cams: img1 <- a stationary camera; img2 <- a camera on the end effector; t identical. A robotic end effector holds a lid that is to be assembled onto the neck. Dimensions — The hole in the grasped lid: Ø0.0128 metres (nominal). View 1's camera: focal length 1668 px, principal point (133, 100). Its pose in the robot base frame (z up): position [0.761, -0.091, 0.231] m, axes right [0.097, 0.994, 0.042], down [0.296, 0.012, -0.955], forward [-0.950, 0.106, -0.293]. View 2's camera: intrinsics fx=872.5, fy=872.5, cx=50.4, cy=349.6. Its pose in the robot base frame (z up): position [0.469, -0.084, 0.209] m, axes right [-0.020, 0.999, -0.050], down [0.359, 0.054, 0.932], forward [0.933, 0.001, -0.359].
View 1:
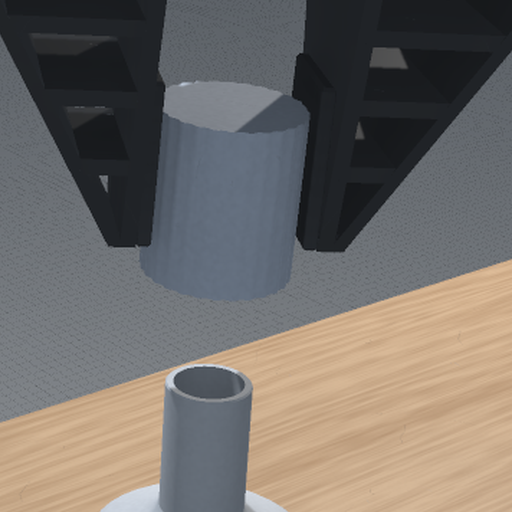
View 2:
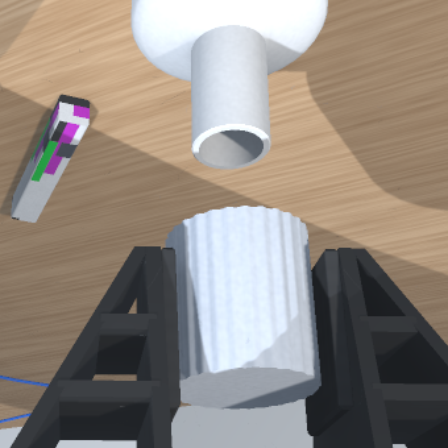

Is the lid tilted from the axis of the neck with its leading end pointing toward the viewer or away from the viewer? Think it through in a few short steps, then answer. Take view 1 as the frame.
If it were straight, the lid would be seen about 67° from end-on
It's seen about 66° from end-on
Its tail end leans 67 - 66 = 1° toward the viewer, so its leading end points away from the viewer
So: away

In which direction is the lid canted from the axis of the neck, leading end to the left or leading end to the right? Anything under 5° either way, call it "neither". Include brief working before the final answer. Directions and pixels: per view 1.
Leading end at (214, 267)
20 mm back along its center line: (231, 114)
If it were straight, that would be at (224, 113)
The difference has a component of 6.8 px to the right
At about 8.38 px/mm, that's 6.8 / 8.38 = 0.8 mm
Its tail end leans asin(0.8 / 20) = 2° that way, so its leading end points to the left
So: neither

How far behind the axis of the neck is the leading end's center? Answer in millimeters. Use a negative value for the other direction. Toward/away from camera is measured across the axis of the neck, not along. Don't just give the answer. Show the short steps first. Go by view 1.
View 1: leading end at (214, 267), neck at (209, 382)
View 2: leading end at (235, 239), neck at (231, 148)
Let g be the gap along the axis, d the offset away from view 1's camera, and s the offset to the right in view 1
s ≈ -0.2 mm
In view 1 it looks 13.9 mm out along the axis: 0.9 g + 0.45 d = 13.9
In view 2 it looks 11.9 mm out along the axis: 0.83 g - 0.52 d + 0.21 s = 11.9
Solving: g = 15.0 mm, d = 0.9 mm
So: 0.9
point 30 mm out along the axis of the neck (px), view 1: (222, 155)
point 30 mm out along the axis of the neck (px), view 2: (236, 345)
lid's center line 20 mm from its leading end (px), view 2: (243, 381)
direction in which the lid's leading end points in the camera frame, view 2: [0.02, -0.94, 0.33]
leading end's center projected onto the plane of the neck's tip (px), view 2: (232, 144)
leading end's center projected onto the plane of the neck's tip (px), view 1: (208, 378)
